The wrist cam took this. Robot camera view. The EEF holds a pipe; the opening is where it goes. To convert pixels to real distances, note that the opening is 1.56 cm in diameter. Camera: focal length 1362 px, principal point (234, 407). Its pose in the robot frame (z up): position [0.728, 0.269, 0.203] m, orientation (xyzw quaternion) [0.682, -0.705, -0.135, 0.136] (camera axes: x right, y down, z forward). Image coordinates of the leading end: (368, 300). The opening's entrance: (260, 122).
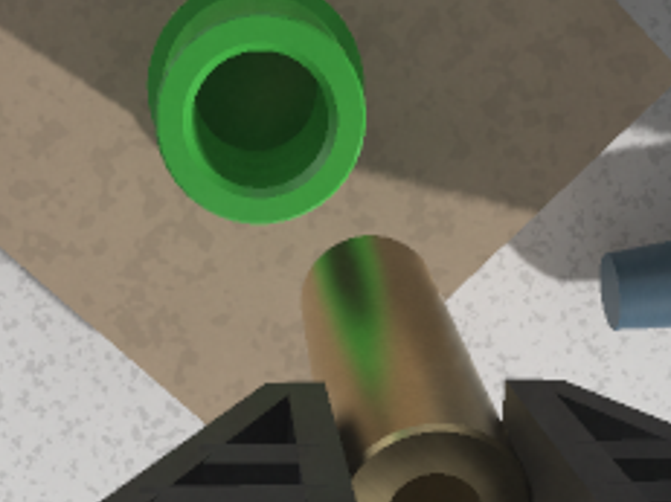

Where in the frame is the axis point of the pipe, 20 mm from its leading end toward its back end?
(389, 368)

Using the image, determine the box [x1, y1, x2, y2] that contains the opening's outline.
[191, 51, 328, 189]

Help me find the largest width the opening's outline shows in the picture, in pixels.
139

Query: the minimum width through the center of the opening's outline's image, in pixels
137

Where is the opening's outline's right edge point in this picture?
(329, 121)

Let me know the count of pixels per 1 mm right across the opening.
8.9

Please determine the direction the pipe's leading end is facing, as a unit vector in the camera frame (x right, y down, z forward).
[0.00, -0.38, 0.93]

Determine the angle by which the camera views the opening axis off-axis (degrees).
10

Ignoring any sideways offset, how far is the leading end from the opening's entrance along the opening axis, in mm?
Can't tell exactly from nearly end-on: probably 10 to 27 mm. A side view would settle it.

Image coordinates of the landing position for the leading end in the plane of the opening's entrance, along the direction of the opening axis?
(352, 252)

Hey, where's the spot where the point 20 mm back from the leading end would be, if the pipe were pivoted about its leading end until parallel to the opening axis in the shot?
(390, 368)

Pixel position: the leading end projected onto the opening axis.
(264, 155)

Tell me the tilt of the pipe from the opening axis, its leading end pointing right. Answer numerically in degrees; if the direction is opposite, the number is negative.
0

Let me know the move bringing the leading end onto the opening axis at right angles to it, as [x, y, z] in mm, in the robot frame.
[15.5, 10.4, 0.0]

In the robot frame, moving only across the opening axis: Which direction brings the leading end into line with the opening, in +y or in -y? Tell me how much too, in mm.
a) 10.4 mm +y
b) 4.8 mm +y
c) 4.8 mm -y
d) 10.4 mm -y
a

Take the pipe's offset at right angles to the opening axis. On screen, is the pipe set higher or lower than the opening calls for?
lower

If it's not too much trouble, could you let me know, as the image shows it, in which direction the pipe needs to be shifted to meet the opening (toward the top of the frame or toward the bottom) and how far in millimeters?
Toward the top of the frame, 15.2 mm

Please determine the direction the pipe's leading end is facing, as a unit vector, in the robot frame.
[0.00, 0.00, -1.00]
